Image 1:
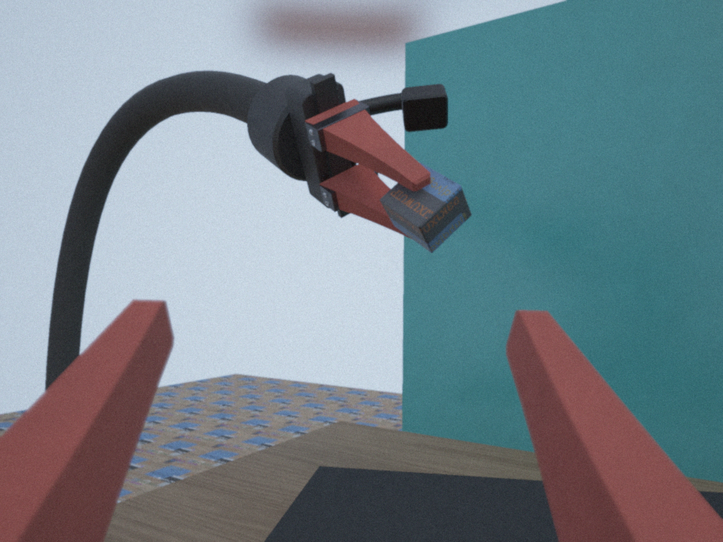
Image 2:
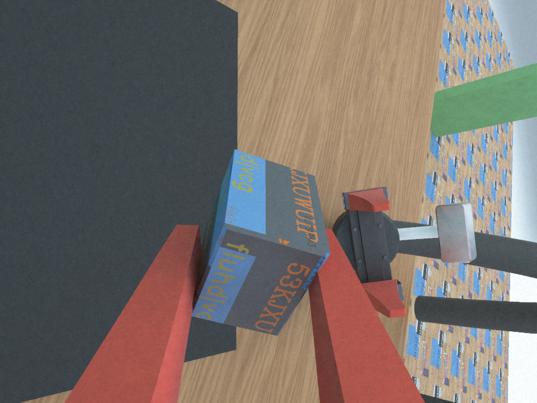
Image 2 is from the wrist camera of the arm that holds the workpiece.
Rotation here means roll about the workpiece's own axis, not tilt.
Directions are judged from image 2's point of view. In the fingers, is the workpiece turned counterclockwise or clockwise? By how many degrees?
Clockwise, 18.5 degrees
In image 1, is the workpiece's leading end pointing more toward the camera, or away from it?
Toward
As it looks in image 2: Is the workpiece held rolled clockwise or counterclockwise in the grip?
Clockwise
